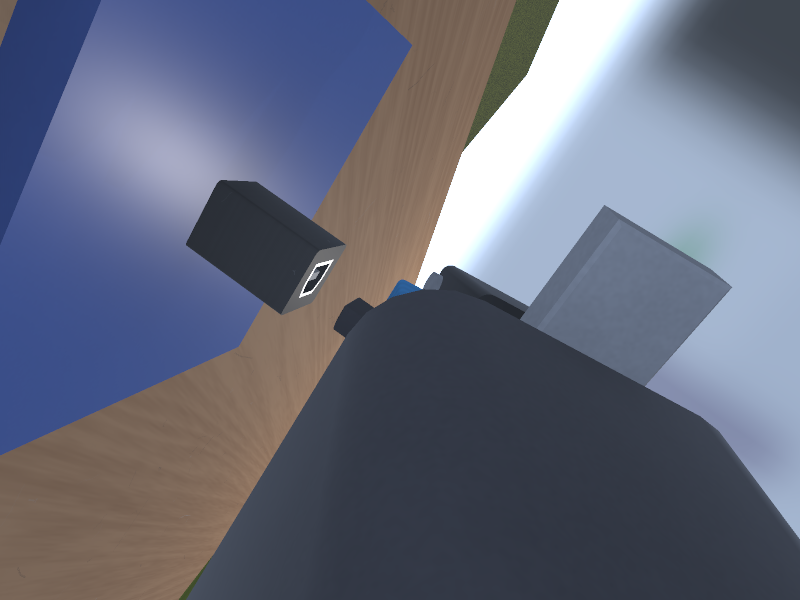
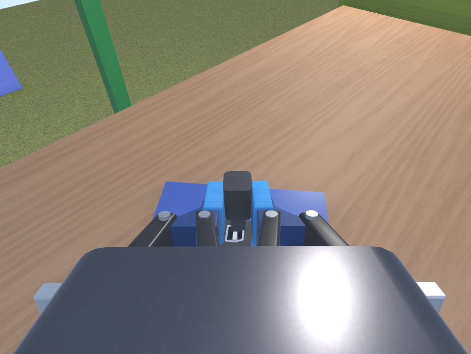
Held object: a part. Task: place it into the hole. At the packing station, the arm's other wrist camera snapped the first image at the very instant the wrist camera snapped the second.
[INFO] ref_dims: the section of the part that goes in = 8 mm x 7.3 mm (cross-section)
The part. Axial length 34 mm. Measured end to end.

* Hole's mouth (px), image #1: [315, 278]
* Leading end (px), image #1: [344, 313]
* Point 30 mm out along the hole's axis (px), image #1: [418, 352]
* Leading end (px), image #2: [238, 225]
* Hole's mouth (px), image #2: [234, 233]
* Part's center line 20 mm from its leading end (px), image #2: [237, 200]
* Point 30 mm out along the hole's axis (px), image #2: [234, 198]
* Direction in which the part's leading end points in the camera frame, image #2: [0.02, 0.68, 0.73]
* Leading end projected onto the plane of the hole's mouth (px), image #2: [238, 236]
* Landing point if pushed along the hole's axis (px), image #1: [308, 286]

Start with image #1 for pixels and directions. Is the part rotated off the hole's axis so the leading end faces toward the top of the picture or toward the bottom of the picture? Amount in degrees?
0 deg

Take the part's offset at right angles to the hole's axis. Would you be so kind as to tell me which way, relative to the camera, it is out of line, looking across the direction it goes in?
Toward the camera

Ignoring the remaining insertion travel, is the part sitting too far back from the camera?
No.

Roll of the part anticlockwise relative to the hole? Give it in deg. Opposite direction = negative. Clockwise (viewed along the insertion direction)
6

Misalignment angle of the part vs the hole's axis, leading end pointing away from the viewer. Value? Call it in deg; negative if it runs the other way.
1

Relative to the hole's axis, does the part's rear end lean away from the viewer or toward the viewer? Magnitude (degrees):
Toward, 1 deg
